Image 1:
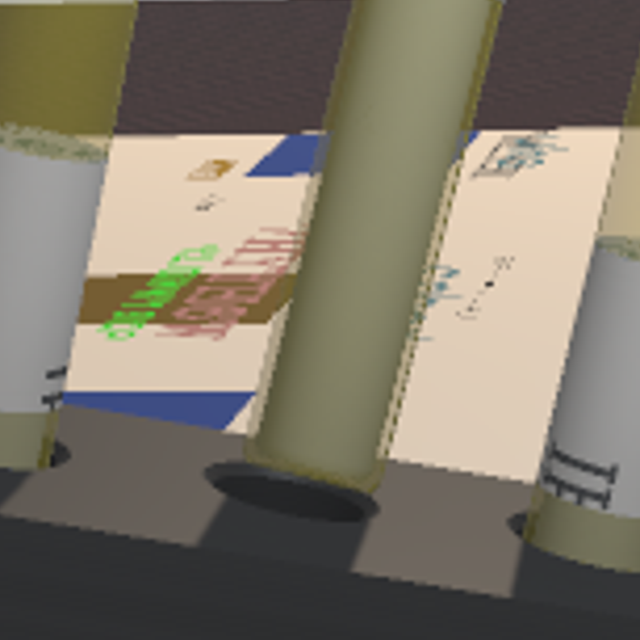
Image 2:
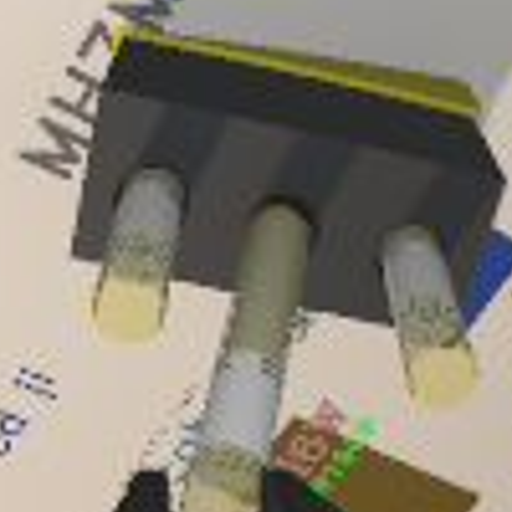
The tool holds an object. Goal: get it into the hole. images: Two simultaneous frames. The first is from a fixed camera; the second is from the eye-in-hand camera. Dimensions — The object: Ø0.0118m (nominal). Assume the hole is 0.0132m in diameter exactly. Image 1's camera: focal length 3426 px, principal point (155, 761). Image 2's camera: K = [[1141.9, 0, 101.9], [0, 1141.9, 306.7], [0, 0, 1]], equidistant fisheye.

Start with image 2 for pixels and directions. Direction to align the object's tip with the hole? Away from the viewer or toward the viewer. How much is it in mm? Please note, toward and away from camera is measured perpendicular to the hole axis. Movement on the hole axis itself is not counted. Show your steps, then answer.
Image 2: tip at (280, 227), hole at (283, 229)
Image 1: tip at (308, 478), hole at (291, 490)
Let g be the gap along the axis, d the offset away from image 2's camera, and s the offset to the right in image 2
s ≈ -0.7 mm
In image 2 it looks -0.5 mm out along the axis: 0.41 g + 0.91 d = -0.5
In image 1 it looks 1.3 mm out along the axis: 0.97 g + 0.23 d - 0.12 s = 1.3
Solving: g = 1.5 mm, d = -1.2 mm
Answer: 1.2 mm away
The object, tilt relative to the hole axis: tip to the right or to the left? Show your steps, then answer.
Tip at (280, 227)
50 mm back along its center line: (240, 415)
If it were straight, that would be at (285, 360)
The difference has a component of 47.6 px to the left
At about 6.34 px/mm, that's 47.6 / 6.34 = 7.5 mm
Its tail end leans asin(7.5 / 50) = 9° that way, so its tip points to the right
Answer: Right
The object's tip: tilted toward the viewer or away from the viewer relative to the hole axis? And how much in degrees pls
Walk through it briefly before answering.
Tip at (280, 227)
50 mm back along its center line: (240, 415)
If it were straight, that would be at (285, 360)
The difference has a component of 60.3 px away from the viewer
At about 5.38 px/mm, that's 60.3 / 5.38 = 11.2 mm
Its tail end leans asin(11.2 / 50) = 13° that way, so its tip points toward the viewer
Answer: 13° toward
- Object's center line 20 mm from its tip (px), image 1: (368, 239)
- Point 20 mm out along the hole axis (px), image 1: (342, 255)
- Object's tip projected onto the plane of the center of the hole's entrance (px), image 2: (280, 223)
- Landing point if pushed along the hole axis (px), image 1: (304, 496)
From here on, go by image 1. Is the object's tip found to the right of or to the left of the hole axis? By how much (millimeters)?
1.2 mm right
